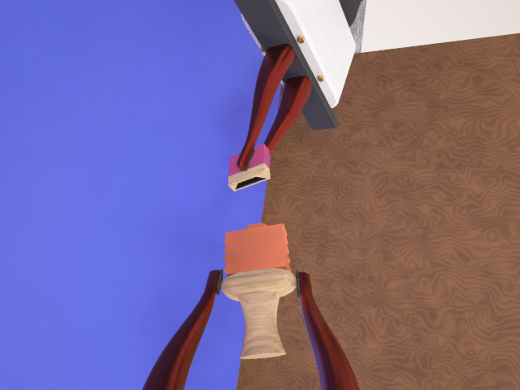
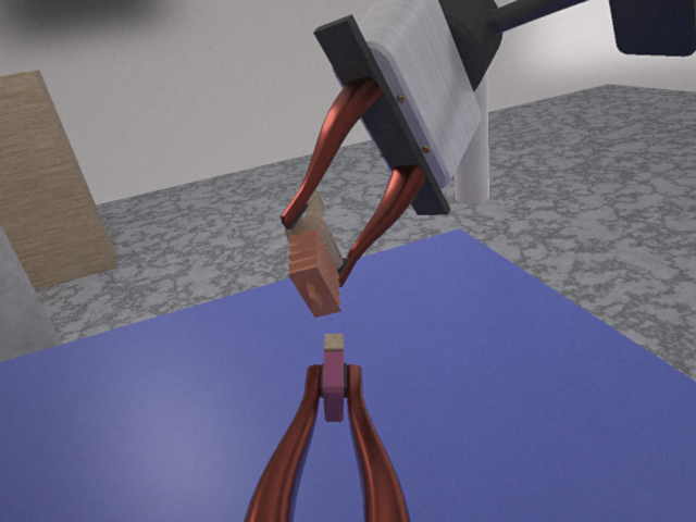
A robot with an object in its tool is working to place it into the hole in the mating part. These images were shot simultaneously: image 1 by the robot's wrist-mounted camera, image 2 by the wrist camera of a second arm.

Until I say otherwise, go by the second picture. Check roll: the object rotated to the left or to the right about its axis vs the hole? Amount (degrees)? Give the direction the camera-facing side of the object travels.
17 degrees left

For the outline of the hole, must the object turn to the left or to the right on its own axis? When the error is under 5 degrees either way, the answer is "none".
Right

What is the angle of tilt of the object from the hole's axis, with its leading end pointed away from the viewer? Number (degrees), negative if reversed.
+1

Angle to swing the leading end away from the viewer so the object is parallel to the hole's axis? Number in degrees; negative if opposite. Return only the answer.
-1
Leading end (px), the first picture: (255, 224)
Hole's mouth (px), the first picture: (248, 182)
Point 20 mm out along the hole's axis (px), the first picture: (248, 210)
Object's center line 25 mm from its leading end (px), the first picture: (257, 265)
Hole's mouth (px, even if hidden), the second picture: (334, 352)
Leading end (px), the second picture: (316, 304)
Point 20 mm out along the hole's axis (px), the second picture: (335, 312)
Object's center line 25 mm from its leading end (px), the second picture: (315, 261)
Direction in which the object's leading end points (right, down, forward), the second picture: [0.06, 0.73, -0.68]
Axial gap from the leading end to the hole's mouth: 24.5 mm
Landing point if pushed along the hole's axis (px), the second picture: (313, 352)
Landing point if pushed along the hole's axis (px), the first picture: (255, 190)

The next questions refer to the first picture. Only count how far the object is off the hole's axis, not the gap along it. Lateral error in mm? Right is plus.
4.3 mm
